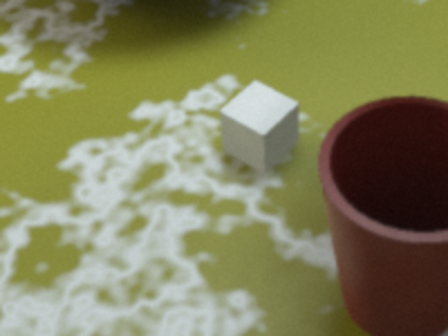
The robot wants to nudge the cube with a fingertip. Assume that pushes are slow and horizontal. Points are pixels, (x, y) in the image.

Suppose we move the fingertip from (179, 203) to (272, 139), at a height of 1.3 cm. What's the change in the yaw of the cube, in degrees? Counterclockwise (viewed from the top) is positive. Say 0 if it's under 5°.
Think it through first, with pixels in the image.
In the image, it goes mostly right.
The center of mass is at (260, 126).
The push's line passes below the center of mass.
Pushing right, below the center of mass, turns it counterclockwise.
Answer: 33
